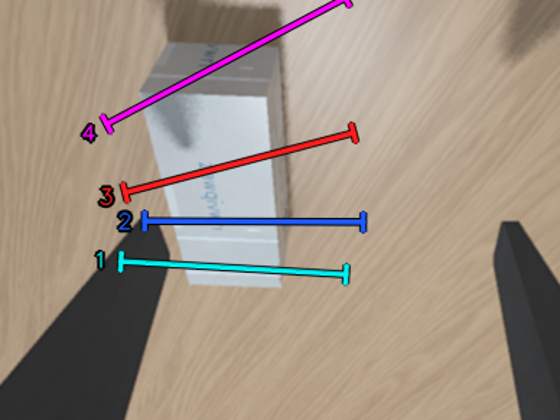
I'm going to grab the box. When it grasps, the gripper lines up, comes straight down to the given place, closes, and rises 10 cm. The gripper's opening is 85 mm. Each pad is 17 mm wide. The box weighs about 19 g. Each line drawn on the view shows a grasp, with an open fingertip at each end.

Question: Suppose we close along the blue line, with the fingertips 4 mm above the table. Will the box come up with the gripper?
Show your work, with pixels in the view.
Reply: Open fingertips: (144, 220) and (363, 222)
Way in: clear.
The fingers overlap it by 21 mm from their tips.
Width at the pads: 33 mm
Once gripped, the pads press on it head-on.
Weight: about 19 g
Center of mass: (229, 176), 34 mm horizontally from the middle of where it's gripped
The pads can hold that.
Answer: Yes.
